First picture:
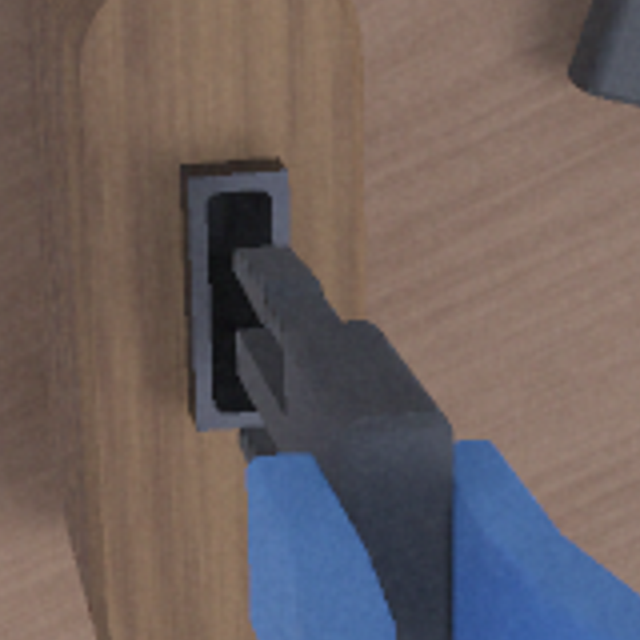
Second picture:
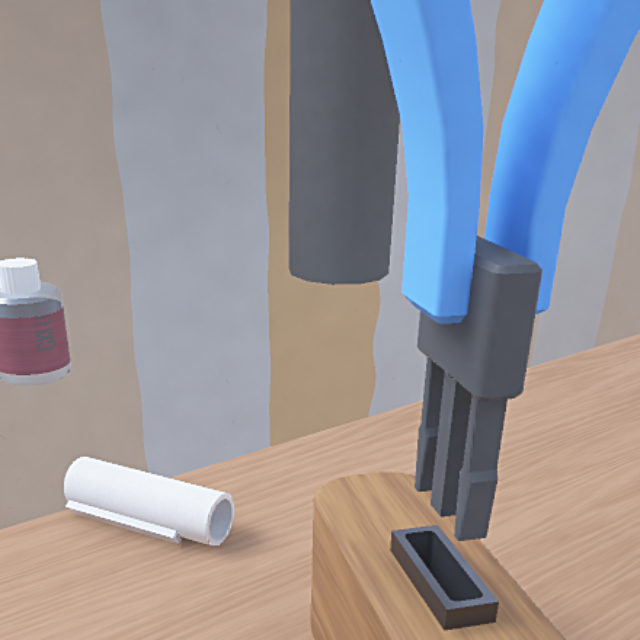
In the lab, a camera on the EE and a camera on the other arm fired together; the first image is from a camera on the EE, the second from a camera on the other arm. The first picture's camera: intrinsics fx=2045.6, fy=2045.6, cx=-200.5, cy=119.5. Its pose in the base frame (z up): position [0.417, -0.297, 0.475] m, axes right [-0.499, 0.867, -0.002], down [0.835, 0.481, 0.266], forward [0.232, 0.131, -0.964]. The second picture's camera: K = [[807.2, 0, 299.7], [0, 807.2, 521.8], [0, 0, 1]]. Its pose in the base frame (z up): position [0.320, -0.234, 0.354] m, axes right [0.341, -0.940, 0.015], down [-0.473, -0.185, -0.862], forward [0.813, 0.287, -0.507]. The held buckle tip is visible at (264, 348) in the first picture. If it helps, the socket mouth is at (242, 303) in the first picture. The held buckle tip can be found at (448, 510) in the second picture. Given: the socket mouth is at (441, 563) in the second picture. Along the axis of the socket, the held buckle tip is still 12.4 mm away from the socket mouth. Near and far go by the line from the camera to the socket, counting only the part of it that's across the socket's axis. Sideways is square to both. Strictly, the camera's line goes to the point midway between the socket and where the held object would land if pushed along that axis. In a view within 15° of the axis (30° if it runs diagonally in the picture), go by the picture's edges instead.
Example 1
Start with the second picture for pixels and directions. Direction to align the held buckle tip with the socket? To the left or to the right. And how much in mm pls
0 mm
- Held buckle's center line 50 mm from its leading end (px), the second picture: (480, 252)
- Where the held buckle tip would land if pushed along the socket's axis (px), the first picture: (240, 306)
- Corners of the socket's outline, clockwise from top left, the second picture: (402, 533), (433, 529), (485, 597), (451, 602)
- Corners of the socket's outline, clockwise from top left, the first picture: (205, 193), (271, 188), (277, 410), (213, 415)
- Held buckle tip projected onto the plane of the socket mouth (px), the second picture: (442, 562)
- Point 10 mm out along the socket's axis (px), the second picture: (447, 522)
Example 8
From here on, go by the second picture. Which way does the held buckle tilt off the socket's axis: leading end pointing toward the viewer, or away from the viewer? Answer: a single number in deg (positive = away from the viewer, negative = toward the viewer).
0
